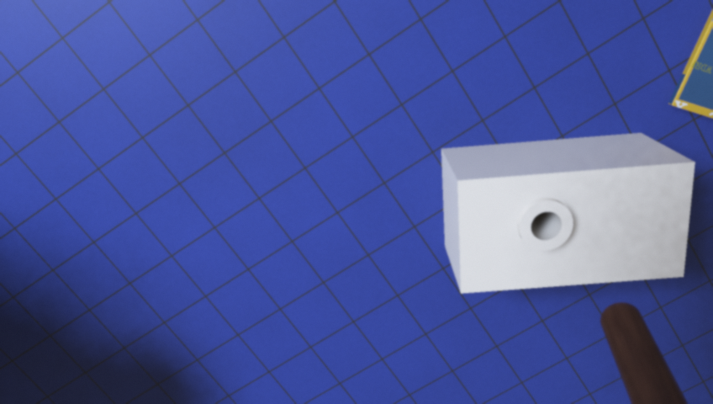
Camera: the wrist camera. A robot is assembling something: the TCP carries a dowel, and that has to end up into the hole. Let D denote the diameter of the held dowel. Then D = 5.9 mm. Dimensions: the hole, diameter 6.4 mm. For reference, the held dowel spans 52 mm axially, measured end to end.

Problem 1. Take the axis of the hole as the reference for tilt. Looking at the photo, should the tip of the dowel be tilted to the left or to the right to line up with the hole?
To the left.
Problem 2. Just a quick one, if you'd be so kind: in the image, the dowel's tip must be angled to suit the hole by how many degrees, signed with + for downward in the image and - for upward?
-1.7°
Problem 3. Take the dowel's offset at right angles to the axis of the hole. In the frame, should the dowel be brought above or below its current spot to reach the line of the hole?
Above
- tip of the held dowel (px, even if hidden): (620, 318)
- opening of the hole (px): (546, 226)
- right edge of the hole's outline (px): (561, 226)
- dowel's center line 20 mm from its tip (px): (655, 395)
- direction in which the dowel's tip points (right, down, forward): [0.18, -0.30, 0.94]
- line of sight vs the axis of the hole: 27.2°
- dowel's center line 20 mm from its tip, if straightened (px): (684, 401)
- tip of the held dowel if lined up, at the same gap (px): (615, 315)
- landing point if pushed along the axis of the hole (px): (550, 228)
